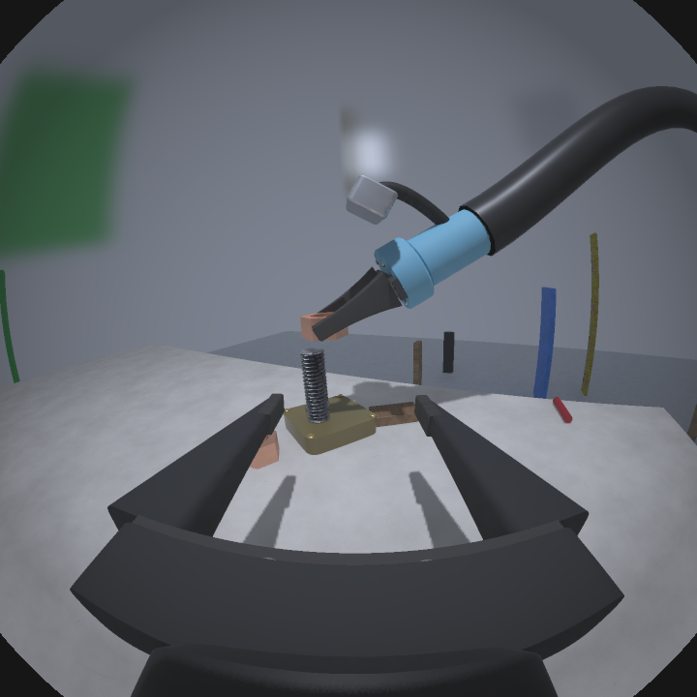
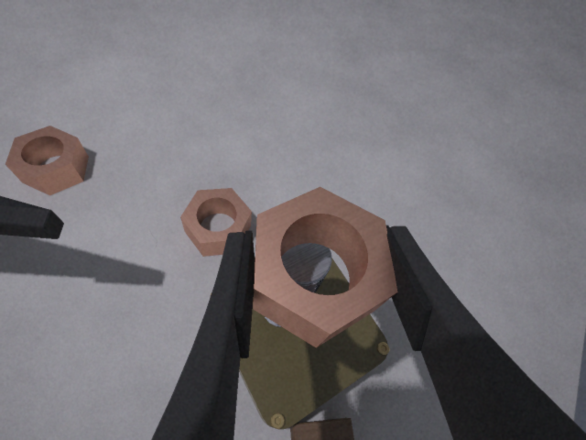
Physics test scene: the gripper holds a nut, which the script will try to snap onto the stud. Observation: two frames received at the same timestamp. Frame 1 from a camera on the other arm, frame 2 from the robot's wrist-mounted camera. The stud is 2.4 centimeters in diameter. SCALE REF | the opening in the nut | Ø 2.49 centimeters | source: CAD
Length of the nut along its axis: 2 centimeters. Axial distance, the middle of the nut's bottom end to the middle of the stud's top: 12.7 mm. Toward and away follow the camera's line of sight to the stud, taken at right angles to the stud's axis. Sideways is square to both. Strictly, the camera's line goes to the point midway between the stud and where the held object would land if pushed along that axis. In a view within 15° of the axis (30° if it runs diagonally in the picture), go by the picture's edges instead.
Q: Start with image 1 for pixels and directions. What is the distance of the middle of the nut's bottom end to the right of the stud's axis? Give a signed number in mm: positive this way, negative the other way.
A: 13.6
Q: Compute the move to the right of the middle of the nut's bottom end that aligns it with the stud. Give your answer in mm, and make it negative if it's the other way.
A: -13.6
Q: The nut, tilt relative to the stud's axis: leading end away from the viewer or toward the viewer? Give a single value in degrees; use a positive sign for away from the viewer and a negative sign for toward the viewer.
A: 1
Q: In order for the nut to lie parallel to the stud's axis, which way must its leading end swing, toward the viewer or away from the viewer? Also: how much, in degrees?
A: 1 degree toward
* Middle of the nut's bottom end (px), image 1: (325, 336)
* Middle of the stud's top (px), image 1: (312, 350)
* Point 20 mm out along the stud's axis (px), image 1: (310, 329)
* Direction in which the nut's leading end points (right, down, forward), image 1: [0.06, 0.97, 0.25]
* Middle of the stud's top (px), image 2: (302, 254)
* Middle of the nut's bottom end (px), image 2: (312, 277)
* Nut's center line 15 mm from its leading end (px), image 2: (321, 259)
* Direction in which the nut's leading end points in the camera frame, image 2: [-0.10, 0.50, 0.86]
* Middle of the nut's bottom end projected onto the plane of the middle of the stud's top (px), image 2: (306, 289)
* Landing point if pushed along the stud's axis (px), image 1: (326, 349)
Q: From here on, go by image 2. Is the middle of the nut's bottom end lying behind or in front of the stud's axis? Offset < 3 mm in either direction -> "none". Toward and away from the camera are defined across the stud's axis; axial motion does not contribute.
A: In front
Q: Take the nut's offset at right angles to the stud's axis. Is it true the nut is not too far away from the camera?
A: Yes
